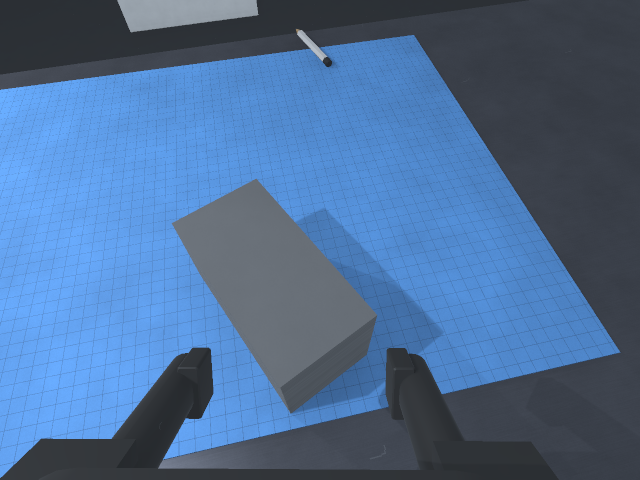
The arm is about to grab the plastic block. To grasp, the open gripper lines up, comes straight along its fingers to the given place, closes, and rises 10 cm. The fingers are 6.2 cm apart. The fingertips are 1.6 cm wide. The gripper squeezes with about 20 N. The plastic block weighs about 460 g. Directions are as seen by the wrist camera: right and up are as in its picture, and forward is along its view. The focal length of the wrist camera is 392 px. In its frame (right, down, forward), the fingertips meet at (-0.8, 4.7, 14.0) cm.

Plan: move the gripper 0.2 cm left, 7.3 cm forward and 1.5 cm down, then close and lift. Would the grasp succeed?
No
